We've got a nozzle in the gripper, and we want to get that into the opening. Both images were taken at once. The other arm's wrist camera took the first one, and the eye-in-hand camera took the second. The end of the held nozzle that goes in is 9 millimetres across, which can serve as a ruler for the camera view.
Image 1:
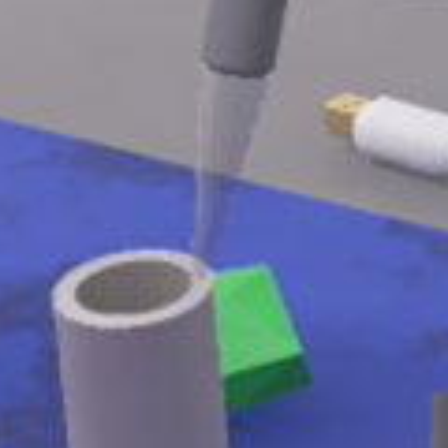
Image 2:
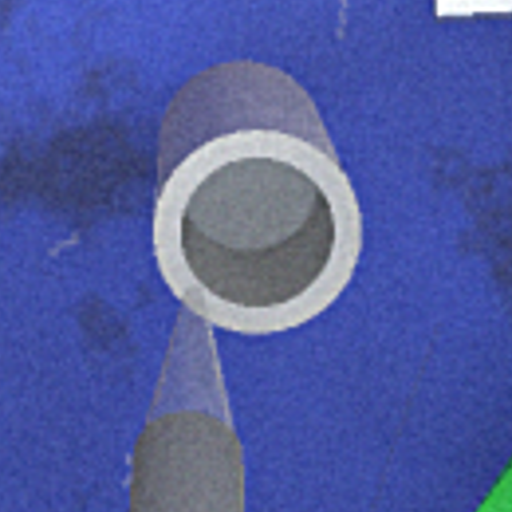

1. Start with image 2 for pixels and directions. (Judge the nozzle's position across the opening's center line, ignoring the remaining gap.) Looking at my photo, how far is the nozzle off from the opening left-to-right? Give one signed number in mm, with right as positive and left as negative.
-6 mm
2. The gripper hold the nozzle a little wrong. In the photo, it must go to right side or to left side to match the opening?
Right side
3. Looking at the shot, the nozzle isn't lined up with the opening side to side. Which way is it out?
Left
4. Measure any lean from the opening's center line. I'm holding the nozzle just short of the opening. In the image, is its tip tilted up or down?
Up
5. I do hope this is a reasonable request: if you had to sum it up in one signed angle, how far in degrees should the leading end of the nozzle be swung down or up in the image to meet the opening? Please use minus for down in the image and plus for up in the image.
-17°
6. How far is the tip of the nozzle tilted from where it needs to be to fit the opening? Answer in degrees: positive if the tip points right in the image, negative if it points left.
+2°
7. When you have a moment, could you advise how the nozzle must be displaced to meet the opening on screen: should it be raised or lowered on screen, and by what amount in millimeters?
Raised, 6 mm
